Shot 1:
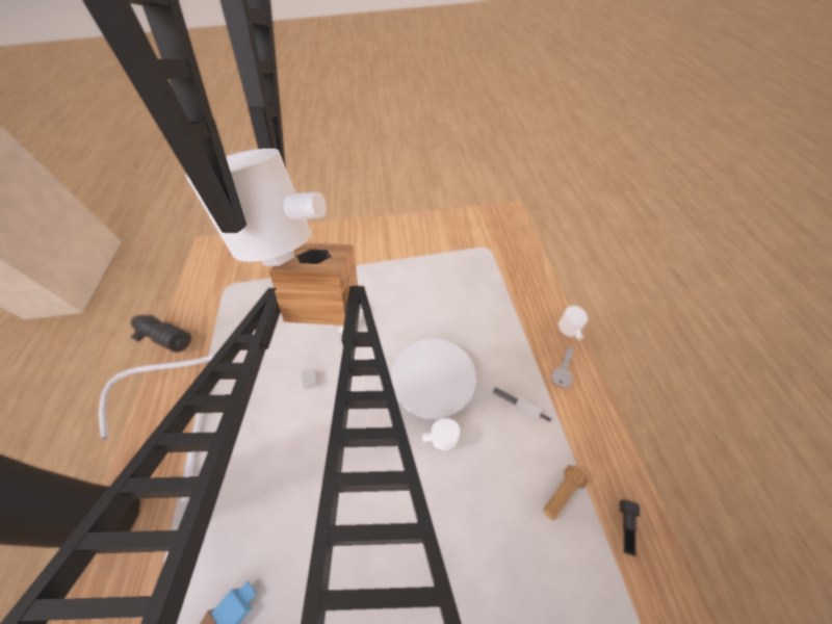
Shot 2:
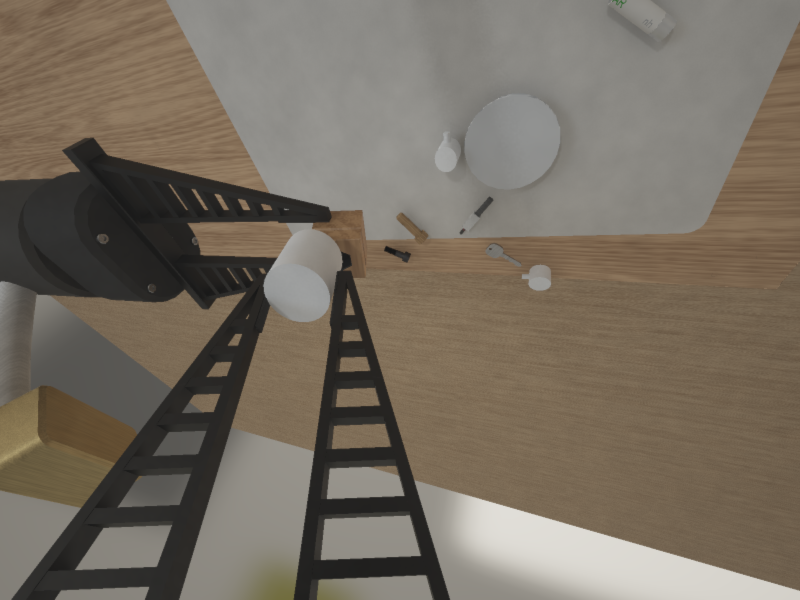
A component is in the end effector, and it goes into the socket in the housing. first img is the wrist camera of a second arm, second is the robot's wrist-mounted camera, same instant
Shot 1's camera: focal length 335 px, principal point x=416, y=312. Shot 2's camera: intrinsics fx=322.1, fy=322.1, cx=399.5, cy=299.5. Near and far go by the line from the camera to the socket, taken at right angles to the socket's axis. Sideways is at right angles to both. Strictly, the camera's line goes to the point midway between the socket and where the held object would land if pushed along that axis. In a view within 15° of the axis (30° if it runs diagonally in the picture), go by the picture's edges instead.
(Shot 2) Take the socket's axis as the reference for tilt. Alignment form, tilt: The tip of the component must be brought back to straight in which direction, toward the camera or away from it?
The tip must be brought back 8.3° toward the camera.
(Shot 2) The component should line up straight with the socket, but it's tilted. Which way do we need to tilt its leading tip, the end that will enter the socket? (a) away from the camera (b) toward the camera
b
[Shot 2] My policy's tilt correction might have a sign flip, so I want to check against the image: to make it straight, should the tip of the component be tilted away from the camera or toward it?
The tip should be tilted toward the camera.
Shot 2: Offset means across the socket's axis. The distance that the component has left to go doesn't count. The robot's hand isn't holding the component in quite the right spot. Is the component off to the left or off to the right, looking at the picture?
It's off to the left.
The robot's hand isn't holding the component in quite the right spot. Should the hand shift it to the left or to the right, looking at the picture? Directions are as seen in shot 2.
It should shift it to the right.
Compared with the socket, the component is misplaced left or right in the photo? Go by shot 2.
Left
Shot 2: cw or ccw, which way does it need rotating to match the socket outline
ccw
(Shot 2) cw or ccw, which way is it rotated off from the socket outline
cw
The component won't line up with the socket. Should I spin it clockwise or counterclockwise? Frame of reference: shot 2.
Spin it 10.5° counterclockwise.
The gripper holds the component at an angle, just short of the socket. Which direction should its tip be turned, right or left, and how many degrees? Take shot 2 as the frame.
Left, 6.6 degrees
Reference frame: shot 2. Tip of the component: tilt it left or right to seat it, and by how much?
Left by 6.6°
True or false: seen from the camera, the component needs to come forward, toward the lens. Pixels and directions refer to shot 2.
False
